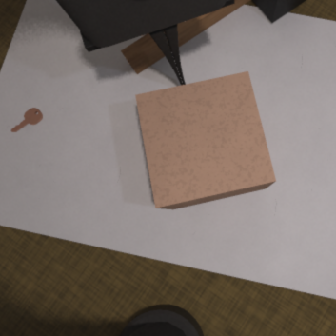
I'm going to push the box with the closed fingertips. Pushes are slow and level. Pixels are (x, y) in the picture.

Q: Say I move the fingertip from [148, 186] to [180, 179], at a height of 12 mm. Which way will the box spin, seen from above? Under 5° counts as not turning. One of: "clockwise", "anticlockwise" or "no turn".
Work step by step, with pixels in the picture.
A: In the picture, it goes mostly right.
The center of mass is at [207, 146]. Projected to the push's height, it's at [209, 152].
The push's line passes below the center of mass.
Pushing right, below the center of mass, turns it counterclockwise.
Answer: anticlockwise
